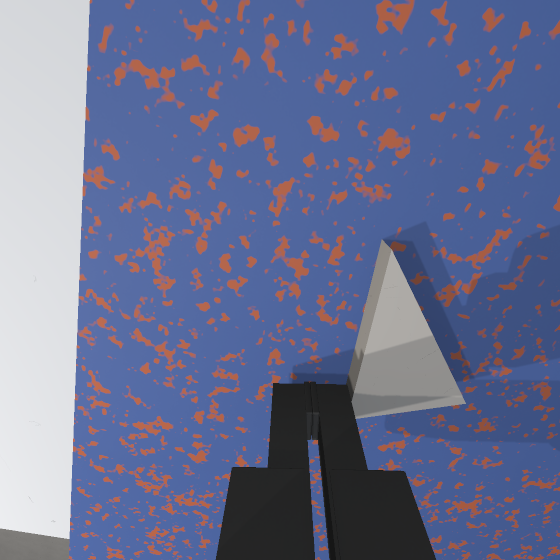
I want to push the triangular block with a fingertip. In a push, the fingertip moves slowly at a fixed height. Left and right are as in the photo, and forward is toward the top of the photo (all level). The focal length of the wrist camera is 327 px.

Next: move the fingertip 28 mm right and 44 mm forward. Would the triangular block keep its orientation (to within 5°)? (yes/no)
no
